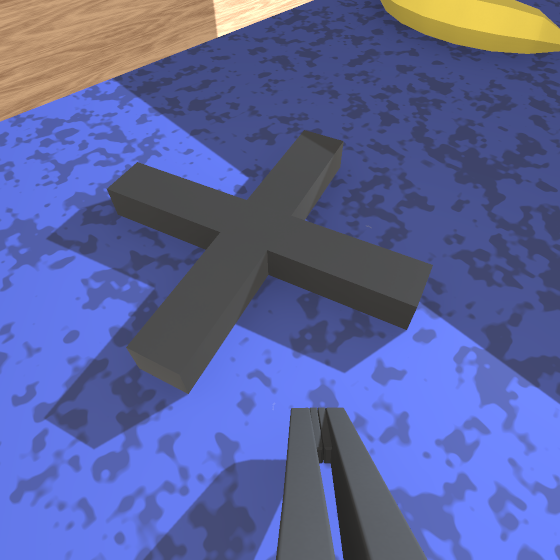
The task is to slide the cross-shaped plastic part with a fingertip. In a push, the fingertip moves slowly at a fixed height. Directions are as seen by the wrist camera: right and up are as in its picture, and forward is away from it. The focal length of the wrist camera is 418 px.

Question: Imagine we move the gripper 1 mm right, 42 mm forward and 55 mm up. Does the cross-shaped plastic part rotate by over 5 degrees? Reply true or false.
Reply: true

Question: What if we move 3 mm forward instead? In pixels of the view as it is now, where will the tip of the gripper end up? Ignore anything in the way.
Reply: (316, 410)
